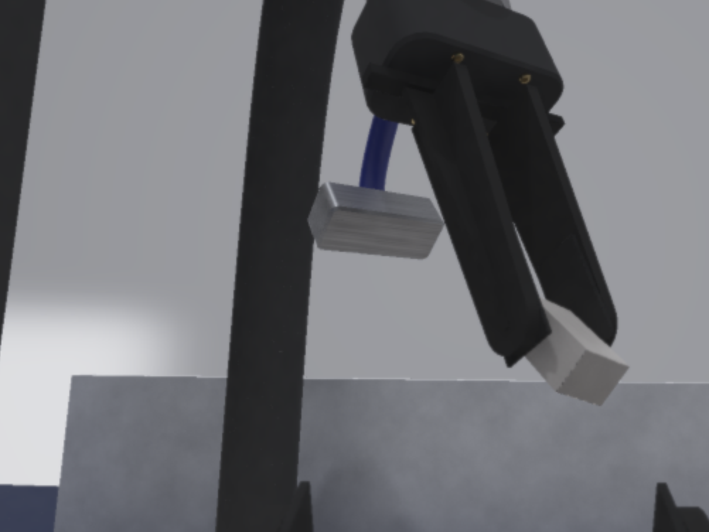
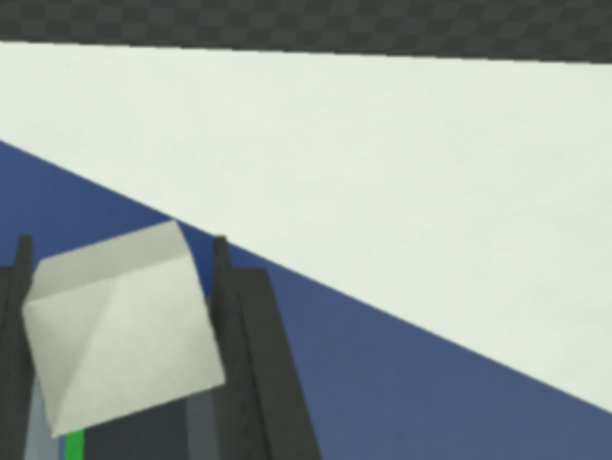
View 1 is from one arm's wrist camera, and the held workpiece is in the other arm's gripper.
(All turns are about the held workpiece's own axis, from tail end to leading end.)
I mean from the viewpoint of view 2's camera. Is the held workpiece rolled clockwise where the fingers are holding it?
no

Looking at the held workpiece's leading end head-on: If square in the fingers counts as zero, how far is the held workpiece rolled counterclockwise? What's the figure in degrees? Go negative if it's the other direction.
-16

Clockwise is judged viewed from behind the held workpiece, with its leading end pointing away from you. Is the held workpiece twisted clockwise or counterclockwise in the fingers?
counterclockwise
